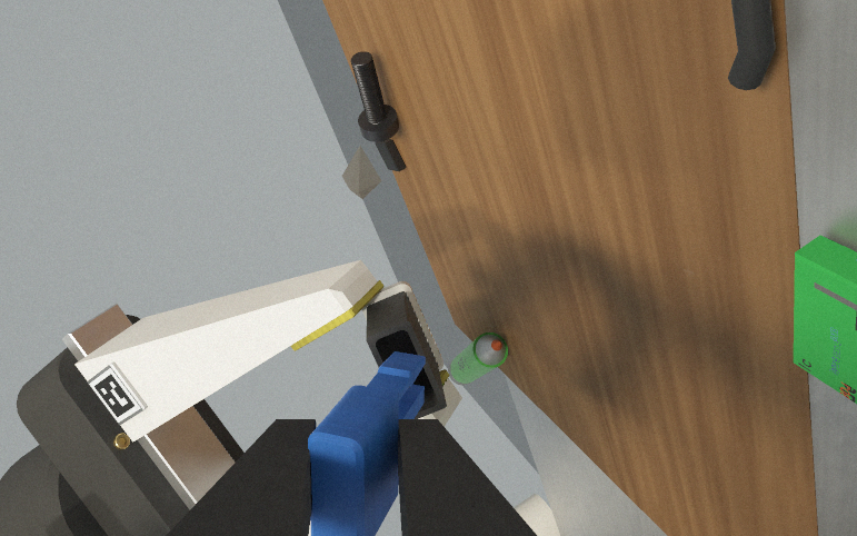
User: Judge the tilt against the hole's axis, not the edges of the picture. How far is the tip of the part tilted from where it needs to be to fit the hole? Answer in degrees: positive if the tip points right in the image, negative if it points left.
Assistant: +22°

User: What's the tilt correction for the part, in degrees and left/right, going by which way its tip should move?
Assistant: 22° left

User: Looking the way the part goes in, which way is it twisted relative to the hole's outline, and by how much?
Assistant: Clockwise, 23°
